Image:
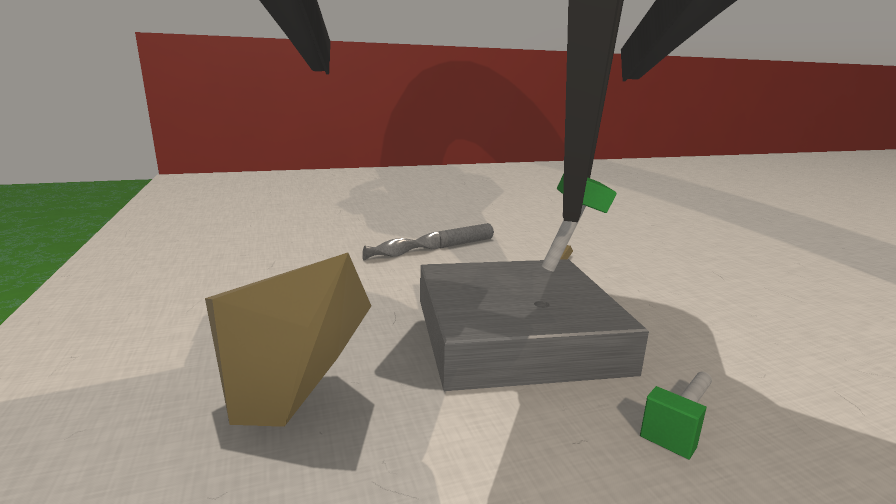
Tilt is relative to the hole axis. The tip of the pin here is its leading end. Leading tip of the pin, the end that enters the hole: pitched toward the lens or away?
Toward the lens
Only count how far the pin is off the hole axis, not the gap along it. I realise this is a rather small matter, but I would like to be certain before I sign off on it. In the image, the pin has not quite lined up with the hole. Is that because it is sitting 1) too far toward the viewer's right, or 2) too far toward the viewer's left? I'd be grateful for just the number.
1
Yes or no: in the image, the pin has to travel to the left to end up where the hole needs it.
Yes
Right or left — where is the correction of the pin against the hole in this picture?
Left
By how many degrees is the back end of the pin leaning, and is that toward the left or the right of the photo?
19°, toward the right.
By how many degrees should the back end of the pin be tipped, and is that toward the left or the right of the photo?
19°, toward the left.
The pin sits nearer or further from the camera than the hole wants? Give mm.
Nearer, 5.3 mm.
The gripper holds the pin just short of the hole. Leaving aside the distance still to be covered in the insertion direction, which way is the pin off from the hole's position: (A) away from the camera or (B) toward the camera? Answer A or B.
B
